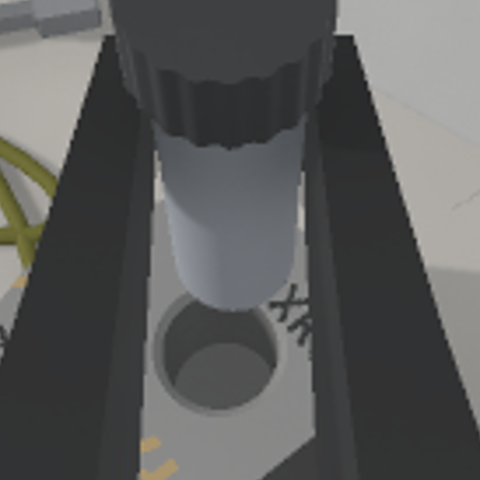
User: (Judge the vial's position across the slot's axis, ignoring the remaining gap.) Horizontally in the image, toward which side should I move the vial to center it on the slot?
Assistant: The left.
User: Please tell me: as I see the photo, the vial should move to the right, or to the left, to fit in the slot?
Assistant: To the left
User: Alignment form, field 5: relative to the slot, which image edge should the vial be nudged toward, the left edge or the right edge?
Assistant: Left edge
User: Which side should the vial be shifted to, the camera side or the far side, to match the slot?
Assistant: The camera side, 5 mm.
